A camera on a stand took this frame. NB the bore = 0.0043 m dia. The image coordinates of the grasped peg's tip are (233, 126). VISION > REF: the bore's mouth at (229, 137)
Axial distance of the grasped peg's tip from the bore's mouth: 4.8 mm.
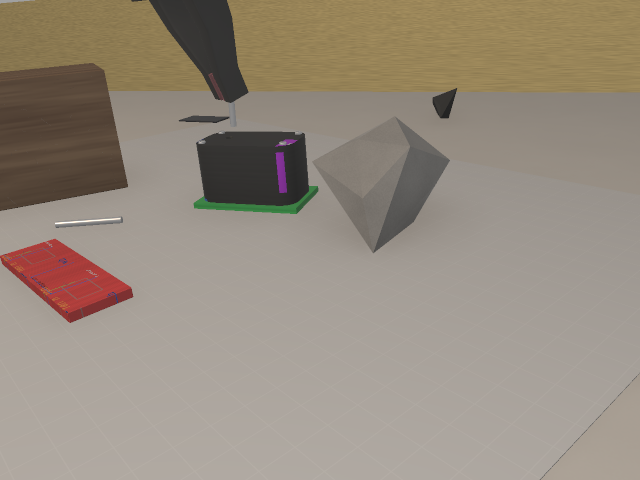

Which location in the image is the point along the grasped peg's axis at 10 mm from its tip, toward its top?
(232, 110)
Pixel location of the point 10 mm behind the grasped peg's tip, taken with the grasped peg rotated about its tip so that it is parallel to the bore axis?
(231, 111)
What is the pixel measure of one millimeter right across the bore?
1.6
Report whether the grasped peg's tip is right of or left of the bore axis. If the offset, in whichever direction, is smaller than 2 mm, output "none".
right
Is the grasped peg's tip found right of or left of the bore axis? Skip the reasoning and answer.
right
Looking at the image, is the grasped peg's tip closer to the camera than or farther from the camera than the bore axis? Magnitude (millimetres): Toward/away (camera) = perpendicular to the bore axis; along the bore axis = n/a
Hard to tell from this view: probably between 0.0 mm and 13.0 mm farther. I'd look again from closer, or from another side.
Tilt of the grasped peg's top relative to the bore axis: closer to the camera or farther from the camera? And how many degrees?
Hard to tell from this view: probably between 26° closer and 12° farther. I'd look again from closer, or from another side.
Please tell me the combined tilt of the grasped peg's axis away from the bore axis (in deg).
2
